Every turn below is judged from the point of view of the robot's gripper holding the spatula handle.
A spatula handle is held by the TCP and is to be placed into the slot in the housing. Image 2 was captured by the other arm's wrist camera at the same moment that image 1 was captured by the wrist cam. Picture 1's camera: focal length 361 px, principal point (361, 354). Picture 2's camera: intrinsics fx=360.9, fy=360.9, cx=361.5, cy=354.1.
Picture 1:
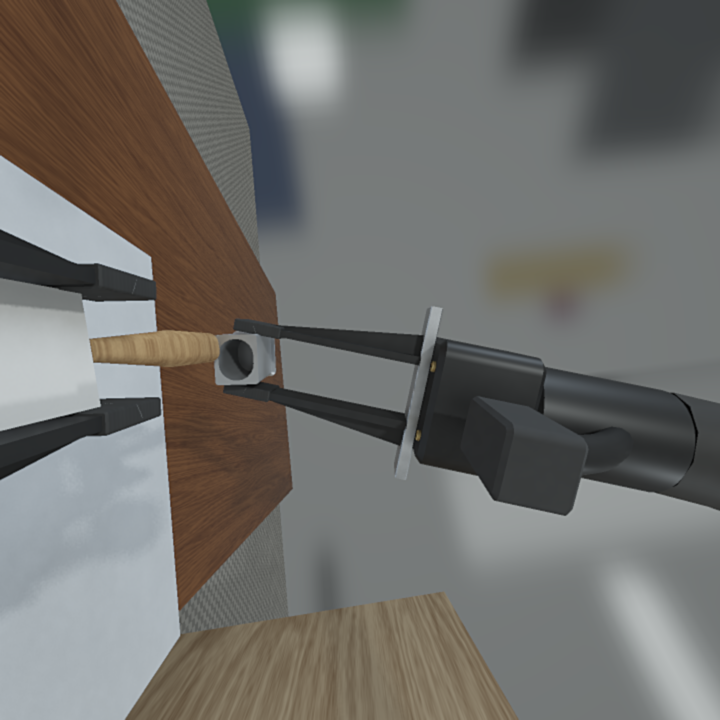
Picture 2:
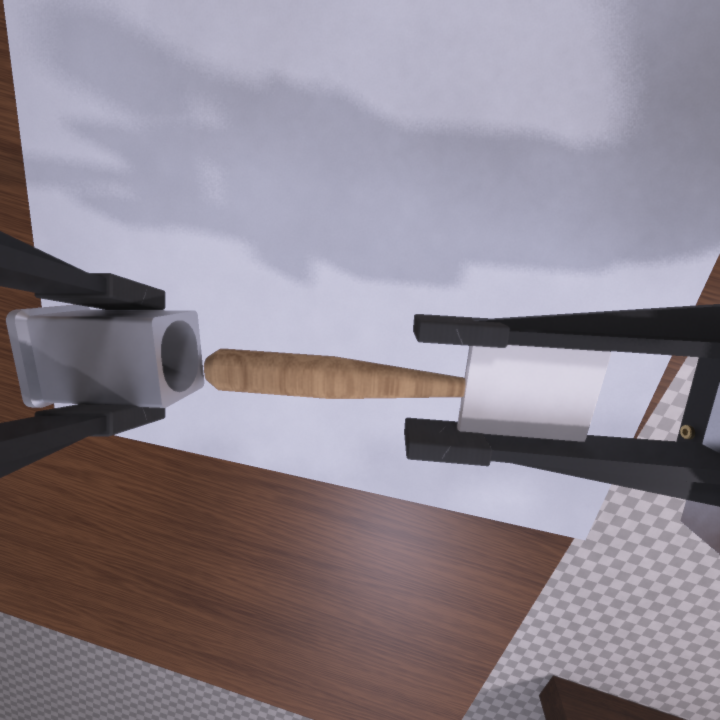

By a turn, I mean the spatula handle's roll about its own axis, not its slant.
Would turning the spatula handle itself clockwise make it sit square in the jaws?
yes
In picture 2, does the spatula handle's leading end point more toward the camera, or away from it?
away
